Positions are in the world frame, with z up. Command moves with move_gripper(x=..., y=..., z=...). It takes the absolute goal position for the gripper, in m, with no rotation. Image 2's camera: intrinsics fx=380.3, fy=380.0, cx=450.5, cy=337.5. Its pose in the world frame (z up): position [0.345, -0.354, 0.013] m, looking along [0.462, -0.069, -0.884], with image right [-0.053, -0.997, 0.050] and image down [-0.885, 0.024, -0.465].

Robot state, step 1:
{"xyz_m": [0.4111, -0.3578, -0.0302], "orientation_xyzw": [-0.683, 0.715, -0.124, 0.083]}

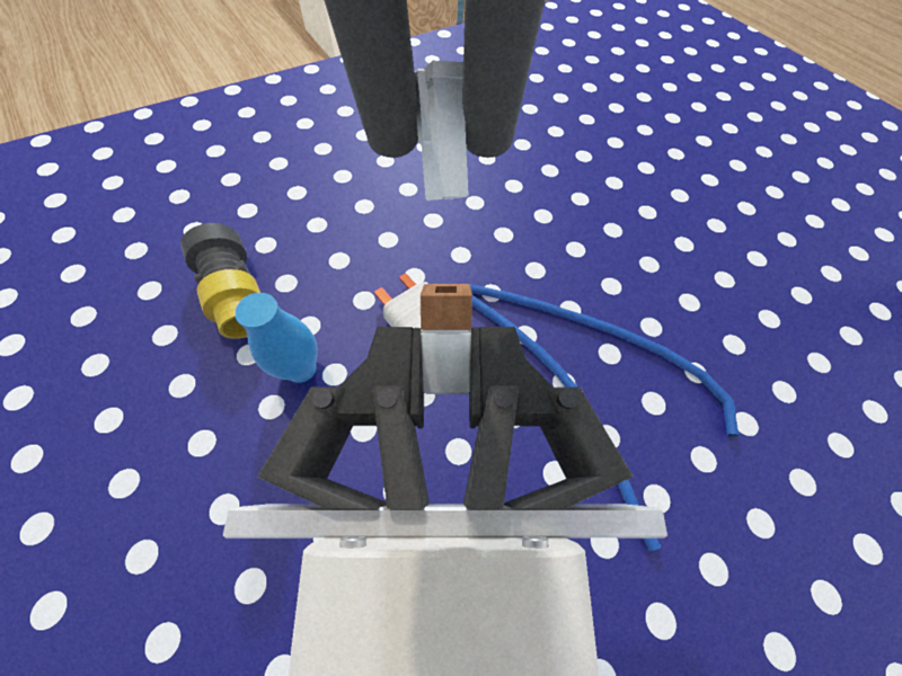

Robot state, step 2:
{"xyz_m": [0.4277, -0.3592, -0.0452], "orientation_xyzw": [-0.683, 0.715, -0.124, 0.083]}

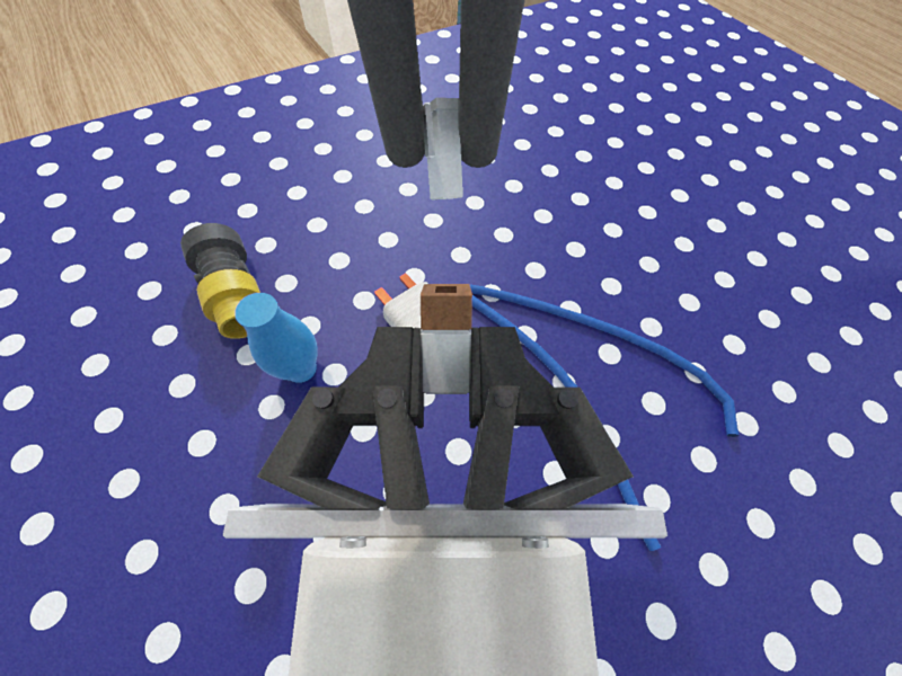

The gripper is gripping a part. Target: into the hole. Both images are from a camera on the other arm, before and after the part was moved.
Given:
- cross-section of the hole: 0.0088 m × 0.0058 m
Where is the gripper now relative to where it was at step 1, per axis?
[0.0166, -0.0014, -0.0150]
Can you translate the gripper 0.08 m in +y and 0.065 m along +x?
move_gripper(x=0.4927, y=-0.2792, z=-0.0452)
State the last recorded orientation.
[-0.683, 0.715, -0.124, 0.083]
